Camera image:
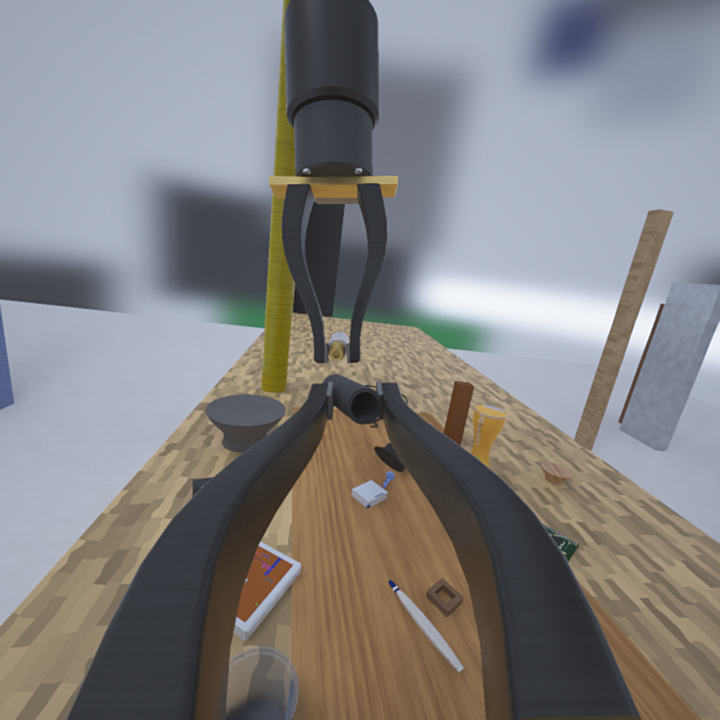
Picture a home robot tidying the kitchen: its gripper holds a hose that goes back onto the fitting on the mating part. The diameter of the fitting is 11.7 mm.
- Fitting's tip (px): (336, 354)
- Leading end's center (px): (334, 388)
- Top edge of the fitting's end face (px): (336, 347)
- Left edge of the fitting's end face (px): (329, 354)
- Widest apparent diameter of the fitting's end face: 13 px
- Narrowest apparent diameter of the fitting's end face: 12 px
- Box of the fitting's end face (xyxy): [330, 347, 342, 360]
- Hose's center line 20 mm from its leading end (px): (346, 395)
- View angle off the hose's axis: 19 degrees
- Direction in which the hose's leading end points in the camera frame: [-0.34, -0.09, 0.93]
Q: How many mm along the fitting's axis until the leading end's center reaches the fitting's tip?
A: Unclear when looking along the axis: roughly 41 to 66 mm. A side view would settle it.
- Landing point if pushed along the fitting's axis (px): (339, 361)
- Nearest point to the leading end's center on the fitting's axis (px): (330, 378)
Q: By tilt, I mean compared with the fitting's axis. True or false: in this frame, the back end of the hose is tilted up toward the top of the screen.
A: True
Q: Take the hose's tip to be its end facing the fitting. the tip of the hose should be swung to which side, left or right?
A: right
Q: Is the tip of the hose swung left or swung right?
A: It's swung left.
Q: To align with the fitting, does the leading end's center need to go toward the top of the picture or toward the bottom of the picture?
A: Up
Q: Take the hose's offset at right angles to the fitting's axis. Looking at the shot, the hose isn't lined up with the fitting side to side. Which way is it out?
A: Right
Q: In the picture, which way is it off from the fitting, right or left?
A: right
